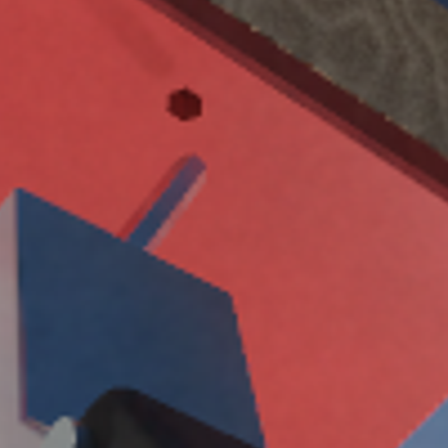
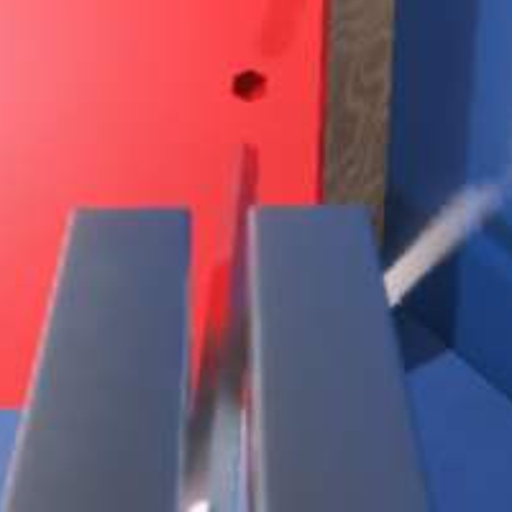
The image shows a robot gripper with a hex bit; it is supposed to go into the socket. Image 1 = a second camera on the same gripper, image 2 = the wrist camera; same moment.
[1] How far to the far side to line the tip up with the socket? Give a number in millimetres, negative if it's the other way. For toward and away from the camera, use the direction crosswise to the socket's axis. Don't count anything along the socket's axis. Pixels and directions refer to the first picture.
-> -1.5
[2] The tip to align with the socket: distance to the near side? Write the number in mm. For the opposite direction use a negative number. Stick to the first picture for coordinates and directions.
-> 1.5
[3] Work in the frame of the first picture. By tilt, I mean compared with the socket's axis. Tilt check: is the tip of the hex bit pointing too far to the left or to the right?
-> right
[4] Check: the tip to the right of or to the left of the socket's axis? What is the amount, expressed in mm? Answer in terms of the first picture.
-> Right, 1.4 mm
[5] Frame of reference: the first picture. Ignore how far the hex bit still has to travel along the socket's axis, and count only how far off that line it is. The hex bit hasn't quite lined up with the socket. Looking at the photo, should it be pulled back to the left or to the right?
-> It should be pulled back to the left.
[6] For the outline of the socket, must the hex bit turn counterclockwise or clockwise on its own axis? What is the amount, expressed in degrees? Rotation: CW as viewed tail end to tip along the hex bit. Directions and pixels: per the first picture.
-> 0 deg
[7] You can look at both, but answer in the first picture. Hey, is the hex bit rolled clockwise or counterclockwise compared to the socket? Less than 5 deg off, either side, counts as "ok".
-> ok
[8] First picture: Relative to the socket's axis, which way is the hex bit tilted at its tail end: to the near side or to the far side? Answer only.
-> Near side
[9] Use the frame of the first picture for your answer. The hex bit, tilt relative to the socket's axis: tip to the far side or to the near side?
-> Far side
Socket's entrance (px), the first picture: [184, 104]
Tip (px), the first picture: [193, 168]
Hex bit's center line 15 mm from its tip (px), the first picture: [137, 240]
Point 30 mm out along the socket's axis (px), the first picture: [165, 309]
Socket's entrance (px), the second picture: [249, 86]
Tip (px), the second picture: [243, 157]
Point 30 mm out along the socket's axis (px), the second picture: [249, 324]
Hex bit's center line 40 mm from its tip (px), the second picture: [219, 392]
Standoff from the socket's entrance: 8.5 mm
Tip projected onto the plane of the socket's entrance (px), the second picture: [244, 101]
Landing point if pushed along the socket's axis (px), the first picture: [196, 118]
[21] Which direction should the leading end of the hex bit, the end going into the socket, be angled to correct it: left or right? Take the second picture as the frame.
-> left
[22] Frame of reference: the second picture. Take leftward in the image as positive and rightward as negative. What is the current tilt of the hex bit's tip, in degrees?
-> -2°
